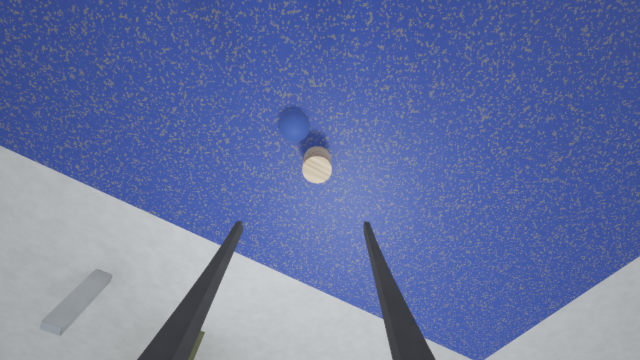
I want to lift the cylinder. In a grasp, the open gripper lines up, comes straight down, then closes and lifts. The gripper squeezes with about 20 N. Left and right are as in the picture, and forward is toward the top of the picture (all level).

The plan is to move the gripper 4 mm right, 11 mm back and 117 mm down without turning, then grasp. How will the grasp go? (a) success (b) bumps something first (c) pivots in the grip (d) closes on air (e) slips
a

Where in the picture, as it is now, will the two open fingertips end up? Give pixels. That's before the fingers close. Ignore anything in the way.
(280, 164) and (349, 165)

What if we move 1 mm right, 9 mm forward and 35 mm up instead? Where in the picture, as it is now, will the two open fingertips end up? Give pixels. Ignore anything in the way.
(220, 255) and (378, 256)

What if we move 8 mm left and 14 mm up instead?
(220, 240) and (351, 241)
